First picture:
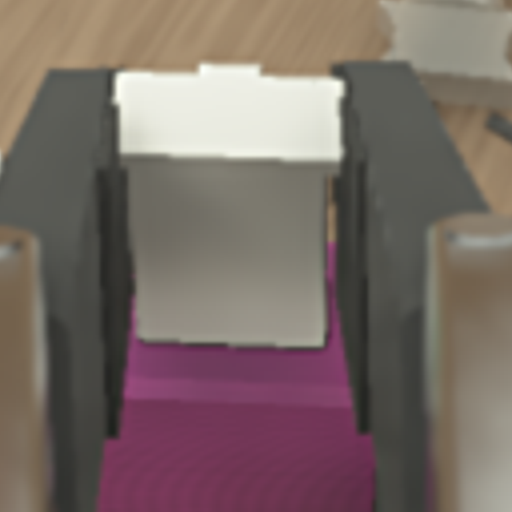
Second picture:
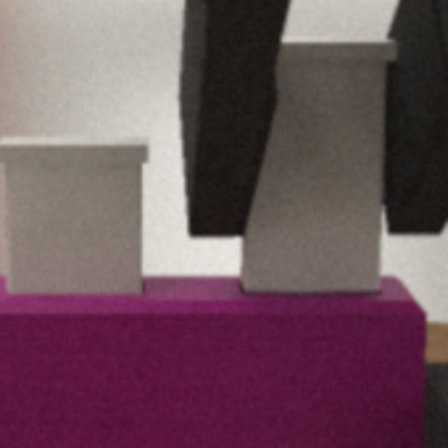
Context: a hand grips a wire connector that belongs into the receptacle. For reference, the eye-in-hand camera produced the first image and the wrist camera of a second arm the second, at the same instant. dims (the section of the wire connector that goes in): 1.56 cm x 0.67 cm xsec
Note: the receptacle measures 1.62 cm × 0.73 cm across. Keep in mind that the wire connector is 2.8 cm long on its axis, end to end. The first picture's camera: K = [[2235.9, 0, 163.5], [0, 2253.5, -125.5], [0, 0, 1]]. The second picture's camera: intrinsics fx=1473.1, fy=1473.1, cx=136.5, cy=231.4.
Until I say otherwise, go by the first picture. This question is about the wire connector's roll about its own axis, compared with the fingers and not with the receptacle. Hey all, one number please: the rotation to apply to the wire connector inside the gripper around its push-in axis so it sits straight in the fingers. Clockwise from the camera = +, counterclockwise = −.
-4°
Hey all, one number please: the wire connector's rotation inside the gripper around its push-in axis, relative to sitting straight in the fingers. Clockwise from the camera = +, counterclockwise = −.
4°
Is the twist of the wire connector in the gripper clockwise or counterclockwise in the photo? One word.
clockwise
